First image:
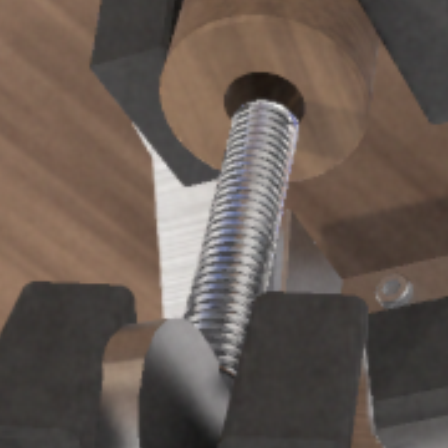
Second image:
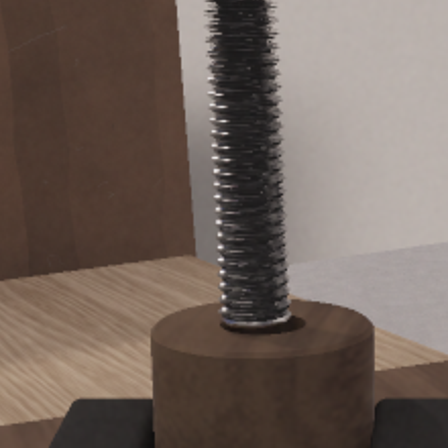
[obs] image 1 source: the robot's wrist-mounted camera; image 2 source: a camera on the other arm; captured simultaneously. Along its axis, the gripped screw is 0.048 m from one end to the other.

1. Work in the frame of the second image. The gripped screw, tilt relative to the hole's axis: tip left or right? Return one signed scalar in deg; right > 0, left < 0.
1
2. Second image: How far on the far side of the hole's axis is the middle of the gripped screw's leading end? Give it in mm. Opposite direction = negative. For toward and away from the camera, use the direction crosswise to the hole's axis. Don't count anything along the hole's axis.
-1.5
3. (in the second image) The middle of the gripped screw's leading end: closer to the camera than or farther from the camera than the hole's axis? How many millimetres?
1.5 mm closer
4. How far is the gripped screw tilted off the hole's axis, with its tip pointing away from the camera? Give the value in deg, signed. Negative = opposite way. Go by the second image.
1
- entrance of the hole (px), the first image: (264, 104)
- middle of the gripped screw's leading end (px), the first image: (266, 124)
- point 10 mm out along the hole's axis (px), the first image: (248, 177)
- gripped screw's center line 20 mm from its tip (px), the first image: (229, 284)
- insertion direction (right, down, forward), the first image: [0.04, -0.63, 0.78]
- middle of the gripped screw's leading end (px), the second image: (255, 319)
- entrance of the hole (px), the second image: (263, 323)
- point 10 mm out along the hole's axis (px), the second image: (261, 205)
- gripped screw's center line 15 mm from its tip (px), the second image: (247, 138)
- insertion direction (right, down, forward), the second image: [-0.02, 0.97, 0.24]
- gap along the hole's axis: 0.7 mm
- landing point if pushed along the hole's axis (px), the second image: (255, 328)
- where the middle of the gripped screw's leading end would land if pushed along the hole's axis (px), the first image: (267, 119)
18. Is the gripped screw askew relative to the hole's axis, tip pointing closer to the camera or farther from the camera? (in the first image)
closer
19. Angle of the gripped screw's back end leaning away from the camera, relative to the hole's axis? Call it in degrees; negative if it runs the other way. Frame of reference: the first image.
2
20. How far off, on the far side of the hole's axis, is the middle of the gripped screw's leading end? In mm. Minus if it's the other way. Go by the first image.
1.5
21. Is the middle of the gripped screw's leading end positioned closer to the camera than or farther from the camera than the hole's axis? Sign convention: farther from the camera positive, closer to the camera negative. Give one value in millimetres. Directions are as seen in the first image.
1.5
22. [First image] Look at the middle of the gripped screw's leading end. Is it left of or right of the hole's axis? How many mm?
0.5 mm right
